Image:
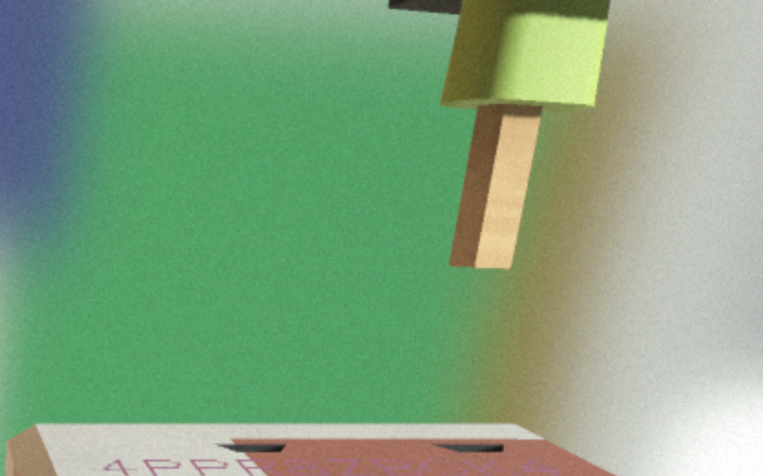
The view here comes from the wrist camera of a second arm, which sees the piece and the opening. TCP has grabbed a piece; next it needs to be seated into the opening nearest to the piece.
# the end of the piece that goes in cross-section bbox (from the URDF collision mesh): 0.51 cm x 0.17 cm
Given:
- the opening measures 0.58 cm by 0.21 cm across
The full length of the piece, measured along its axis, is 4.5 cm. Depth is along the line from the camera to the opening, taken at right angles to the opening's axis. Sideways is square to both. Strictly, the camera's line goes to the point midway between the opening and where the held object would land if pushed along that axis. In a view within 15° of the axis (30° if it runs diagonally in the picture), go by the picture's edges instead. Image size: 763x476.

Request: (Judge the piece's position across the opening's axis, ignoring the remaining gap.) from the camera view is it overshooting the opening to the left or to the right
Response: to the left
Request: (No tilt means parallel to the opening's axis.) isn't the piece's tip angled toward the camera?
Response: yes
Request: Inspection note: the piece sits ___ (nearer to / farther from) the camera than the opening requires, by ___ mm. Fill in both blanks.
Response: Farther from, 3.2 mm
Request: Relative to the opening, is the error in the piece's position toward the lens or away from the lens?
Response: Away from the lens
